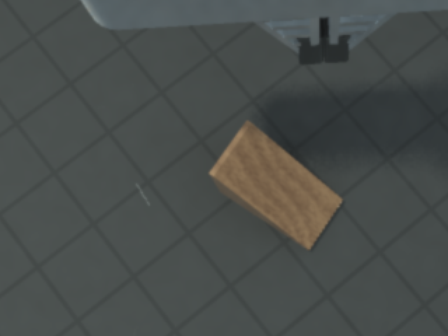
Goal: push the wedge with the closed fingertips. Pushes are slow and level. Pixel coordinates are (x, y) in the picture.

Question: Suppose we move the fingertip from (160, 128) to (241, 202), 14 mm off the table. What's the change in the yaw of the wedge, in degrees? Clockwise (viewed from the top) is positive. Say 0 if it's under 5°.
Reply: -41
